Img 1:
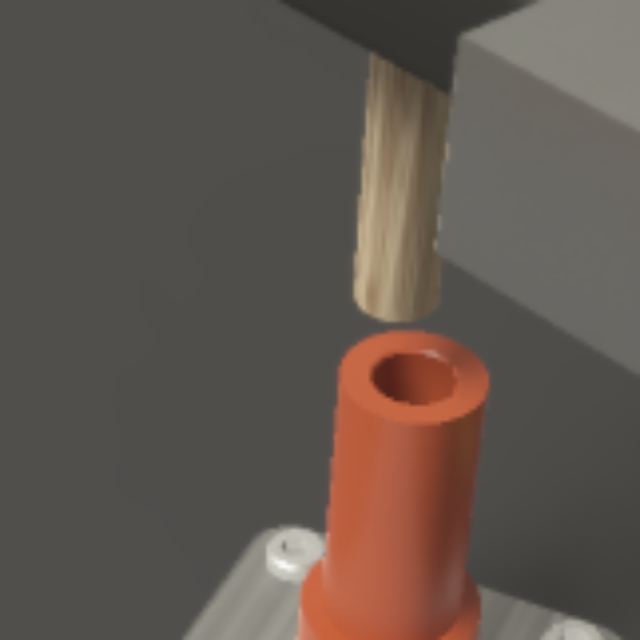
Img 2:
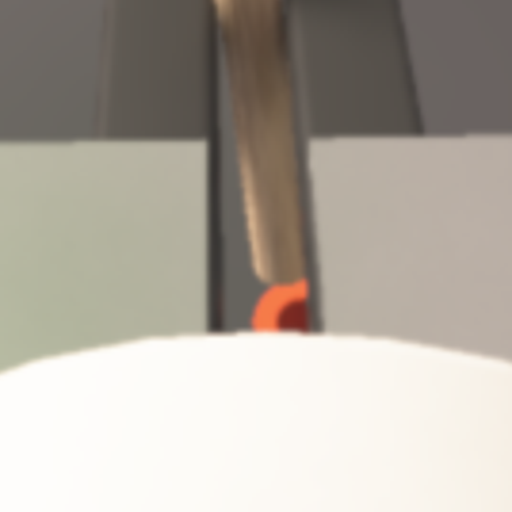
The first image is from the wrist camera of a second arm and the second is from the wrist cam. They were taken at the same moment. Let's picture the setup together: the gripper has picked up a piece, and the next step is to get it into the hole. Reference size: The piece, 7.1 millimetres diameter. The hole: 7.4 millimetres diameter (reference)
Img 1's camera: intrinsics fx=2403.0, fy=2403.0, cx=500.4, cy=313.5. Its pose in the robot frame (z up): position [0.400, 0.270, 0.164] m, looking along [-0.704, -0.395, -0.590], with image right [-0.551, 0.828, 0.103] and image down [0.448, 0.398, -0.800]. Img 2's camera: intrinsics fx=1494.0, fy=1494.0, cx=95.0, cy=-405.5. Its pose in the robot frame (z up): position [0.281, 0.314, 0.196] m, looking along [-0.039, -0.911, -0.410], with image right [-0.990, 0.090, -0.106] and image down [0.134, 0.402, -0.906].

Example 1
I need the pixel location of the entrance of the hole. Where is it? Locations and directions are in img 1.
x=414, y=376
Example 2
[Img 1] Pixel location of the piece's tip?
x=396, y=295
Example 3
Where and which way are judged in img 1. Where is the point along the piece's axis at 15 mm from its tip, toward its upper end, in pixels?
x=408, y=148
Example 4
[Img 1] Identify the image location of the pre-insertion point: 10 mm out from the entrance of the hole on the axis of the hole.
x=424, y=282
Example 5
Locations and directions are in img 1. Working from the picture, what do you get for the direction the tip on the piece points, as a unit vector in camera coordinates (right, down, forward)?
[-0.09, 0.77, 0.63]
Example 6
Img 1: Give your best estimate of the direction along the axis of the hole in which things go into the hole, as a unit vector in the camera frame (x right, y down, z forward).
[-0.10, 0.80, 0.59]
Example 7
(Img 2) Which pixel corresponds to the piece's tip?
x=284, y=262
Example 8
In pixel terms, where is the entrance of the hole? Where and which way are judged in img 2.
x=307, y=322
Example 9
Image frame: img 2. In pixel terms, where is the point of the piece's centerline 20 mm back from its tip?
x=267, y=141
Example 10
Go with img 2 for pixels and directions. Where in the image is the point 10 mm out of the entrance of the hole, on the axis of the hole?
x=303, y=263
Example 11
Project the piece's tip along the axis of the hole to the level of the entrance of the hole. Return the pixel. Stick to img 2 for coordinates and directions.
x=288, y=316
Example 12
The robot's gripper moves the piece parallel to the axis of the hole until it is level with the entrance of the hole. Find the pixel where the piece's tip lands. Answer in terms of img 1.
x=388, y=381
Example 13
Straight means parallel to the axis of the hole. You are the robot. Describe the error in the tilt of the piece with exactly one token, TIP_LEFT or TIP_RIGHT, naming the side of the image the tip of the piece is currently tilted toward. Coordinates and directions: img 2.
TIP_RIGHT
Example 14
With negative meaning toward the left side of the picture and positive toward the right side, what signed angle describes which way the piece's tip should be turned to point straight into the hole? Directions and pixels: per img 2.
-2°
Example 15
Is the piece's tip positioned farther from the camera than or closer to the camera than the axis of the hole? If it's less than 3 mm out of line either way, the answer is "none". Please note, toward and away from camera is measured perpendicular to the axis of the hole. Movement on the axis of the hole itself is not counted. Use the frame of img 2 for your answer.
none
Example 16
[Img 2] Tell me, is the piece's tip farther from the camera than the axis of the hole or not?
yes
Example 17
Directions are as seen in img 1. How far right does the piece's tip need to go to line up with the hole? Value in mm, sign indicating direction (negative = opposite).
+2
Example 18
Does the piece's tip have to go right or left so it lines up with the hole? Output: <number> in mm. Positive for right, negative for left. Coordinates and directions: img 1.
+2
